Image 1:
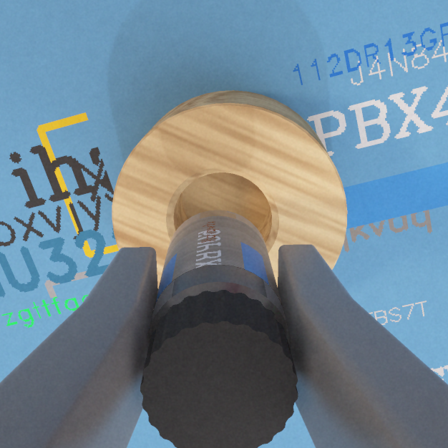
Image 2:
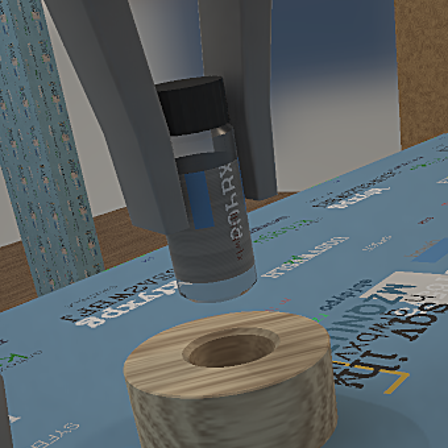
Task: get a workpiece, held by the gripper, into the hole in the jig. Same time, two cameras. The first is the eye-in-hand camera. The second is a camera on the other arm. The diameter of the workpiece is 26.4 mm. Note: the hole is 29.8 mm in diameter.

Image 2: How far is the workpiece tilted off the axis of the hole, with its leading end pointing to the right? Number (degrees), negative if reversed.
1
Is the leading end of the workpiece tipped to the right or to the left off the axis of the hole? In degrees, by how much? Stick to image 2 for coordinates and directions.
right, 1 degree
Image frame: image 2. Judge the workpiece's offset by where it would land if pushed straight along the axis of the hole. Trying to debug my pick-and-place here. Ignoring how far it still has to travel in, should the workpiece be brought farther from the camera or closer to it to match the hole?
Closer
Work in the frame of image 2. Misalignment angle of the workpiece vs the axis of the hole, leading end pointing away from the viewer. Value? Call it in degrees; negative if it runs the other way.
5
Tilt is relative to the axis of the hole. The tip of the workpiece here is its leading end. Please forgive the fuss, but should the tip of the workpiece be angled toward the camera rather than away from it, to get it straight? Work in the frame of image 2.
Yes
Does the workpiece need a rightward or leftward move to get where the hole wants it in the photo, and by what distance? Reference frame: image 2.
Rightward, 0.9 mm
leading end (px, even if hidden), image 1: (217, 255)
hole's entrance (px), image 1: (222, 222)
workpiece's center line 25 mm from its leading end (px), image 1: (217, 293)
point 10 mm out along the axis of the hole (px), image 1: (220, 234)
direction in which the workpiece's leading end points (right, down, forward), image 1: [-0.02, -0.31, 0.95]
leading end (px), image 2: (219, 288)
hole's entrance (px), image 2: (231, 346)
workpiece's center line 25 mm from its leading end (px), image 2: (204, 215)
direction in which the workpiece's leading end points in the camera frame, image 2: [0.14, 0.87, 0.48]
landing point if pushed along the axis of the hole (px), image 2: (228, 344)
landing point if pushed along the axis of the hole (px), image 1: (221, 229)
